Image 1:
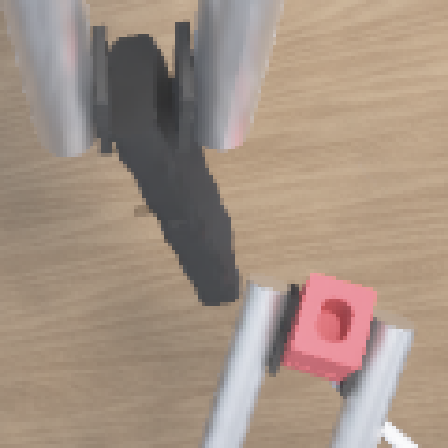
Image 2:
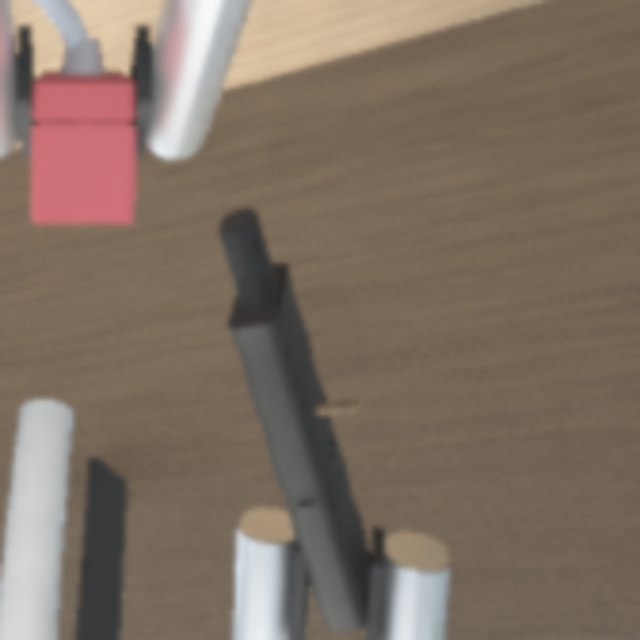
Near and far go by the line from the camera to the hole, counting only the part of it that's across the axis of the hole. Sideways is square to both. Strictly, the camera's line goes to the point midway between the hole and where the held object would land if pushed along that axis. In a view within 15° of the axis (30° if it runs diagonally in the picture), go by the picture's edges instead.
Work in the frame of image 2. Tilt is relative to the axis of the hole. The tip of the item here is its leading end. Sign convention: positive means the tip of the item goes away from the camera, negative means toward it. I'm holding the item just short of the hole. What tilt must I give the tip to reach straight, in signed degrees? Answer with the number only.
8.4

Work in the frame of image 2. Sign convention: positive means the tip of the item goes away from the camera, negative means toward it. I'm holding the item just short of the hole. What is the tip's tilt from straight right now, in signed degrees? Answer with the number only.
-8.4

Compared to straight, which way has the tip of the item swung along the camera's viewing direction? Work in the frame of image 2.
Toward the camera

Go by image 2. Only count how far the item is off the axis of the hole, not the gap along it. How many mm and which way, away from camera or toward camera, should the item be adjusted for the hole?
3 mm toward the camera.

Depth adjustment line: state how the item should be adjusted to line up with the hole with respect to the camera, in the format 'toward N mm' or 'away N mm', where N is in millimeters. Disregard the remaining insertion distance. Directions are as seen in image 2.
toward 3 mm

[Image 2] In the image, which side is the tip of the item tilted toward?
Left

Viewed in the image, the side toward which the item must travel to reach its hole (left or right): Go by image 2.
Left

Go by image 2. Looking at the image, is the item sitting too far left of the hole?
No
